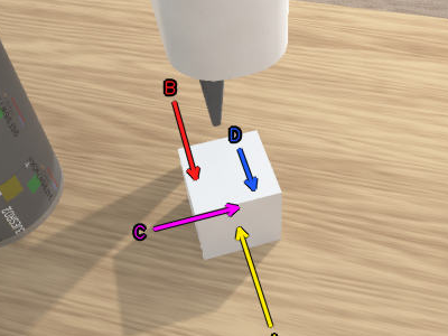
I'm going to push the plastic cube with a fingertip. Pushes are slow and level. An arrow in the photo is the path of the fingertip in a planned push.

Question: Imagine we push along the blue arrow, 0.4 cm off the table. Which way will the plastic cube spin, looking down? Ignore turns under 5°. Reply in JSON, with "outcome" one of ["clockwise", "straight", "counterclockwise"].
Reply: {"outcome": "clockwise"}
